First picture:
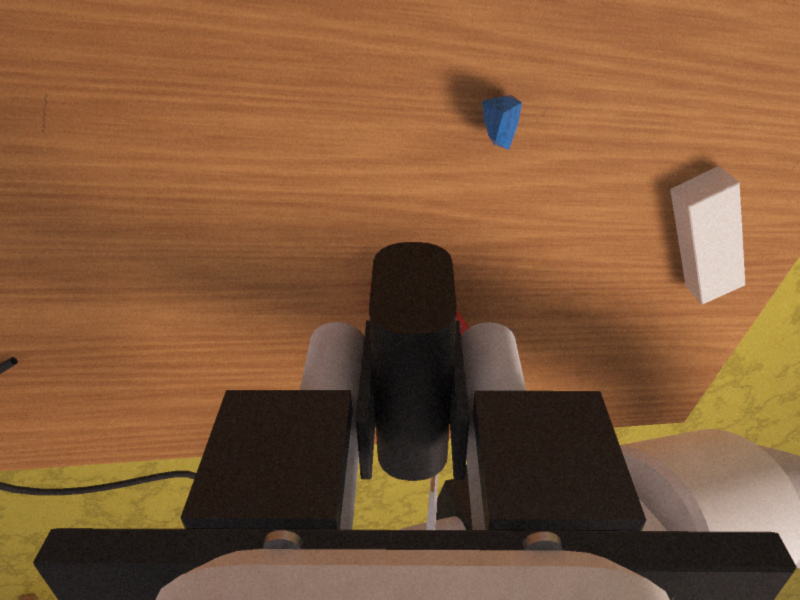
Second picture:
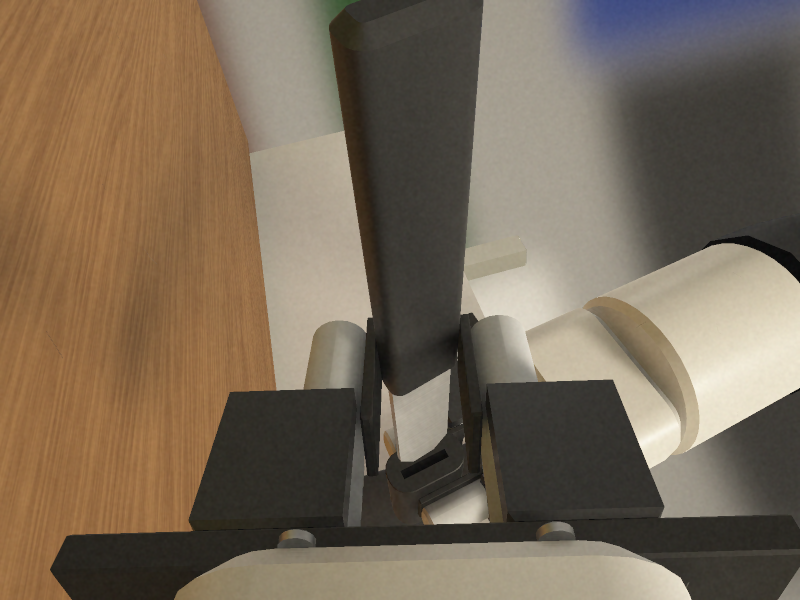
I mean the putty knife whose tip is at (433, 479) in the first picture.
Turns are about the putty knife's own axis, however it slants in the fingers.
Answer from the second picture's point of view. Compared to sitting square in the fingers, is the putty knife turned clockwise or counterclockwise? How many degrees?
30.7° counterclockwise

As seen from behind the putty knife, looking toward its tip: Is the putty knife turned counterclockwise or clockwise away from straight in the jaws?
counterclockwise

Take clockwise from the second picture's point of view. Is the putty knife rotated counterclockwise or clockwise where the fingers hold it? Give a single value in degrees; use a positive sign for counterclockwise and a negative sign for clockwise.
+30.7

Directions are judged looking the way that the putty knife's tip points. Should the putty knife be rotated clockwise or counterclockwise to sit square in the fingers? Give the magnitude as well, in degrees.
30.7° clockwise

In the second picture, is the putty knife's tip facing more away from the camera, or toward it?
away
